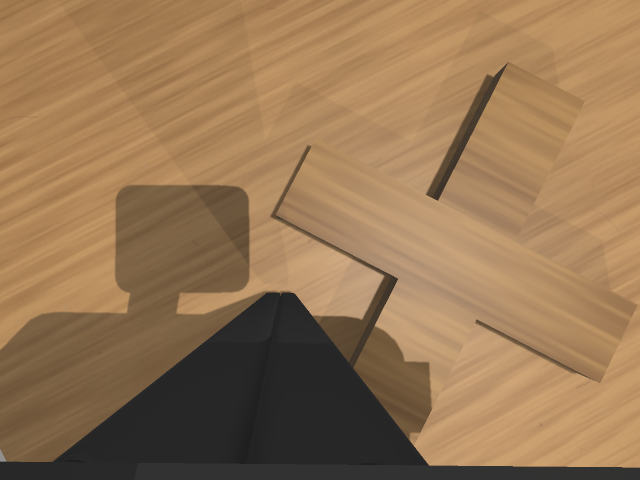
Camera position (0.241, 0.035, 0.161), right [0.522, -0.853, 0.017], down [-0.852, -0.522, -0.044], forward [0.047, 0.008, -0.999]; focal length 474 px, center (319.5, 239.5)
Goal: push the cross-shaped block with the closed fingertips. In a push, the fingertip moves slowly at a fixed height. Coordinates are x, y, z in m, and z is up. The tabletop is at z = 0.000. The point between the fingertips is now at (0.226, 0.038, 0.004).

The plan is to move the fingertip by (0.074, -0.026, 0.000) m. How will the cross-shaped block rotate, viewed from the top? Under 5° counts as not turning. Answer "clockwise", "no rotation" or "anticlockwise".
clockwise
